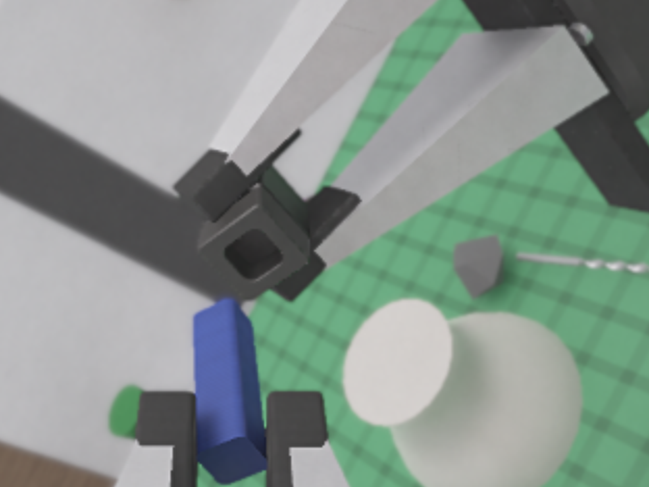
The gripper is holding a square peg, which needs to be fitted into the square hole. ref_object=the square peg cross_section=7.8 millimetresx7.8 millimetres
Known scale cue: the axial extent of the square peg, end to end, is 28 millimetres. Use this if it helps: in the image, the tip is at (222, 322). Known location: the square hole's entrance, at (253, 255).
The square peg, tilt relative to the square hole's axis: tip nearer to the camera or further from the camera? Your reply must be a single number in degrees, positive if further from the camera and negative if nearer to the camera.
-6
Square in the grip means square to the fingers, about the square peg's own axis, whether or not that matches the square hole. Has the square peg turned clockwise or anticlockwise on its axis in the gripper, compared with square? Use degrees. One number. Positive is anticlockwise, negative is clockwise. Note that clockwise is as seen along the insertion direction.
29
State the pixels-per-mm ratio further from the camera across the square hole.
4.7
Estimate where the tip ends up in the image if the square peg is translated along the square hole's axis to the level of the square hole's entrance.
(233, 234)
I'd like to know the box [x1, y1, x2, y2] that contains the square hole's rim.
[220, 226, 287, 284]
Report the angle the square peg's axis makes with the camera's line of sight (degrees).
41
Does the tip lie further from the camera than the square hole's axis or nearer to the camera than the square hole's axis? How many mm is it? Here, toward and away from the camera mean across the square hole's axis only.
4.2 mm nearer
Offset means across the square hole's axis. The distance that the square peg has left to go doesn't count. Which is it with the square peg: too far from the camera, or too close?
Too close to the camera, 4.2 mm.
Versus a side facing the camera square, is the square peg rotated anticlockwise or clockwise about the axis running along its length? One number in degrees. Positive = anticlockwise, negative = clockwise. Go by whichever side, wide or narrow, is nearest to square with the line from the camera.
27
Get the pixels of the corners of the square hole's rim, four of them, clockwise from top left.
(220, 252), (256, 226), (287, 259), (250, 284)
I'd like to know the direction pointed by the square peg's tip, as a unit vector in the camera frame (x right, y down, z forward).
[-0.03, -0.61, 0.79]
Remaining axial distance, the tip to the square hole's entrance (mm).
28.6 mm
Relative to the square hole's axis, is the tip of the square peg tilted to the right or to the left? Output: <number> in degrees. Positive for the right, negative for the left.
-7
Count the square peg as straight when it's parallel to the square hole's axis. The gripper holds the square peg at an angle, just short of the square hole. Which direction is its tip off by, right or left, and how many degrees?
Left, 7 degrees
